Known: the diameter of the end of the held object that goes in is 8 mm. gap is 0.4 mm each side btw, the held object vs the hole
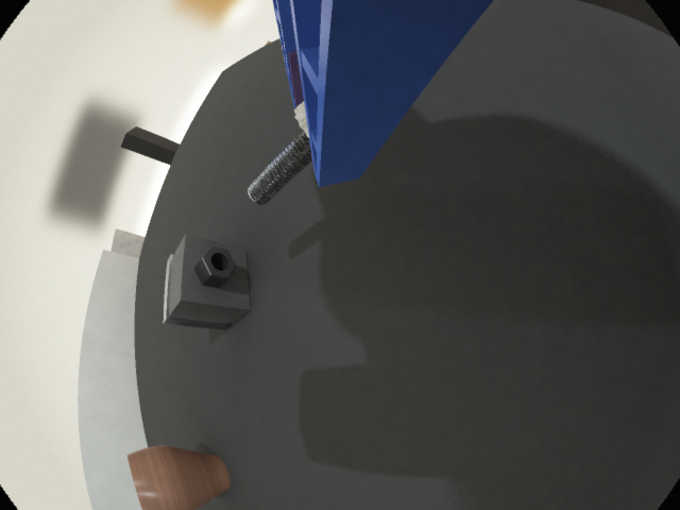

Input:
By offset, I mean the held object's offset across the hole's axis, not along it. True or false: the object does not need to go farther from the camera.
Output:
False

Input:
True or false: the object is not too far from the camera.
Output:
True

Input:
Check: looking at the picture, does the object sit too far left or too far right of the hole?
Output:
Too far left

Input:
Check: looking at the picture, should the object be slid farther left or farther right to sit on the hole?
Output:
Farther right
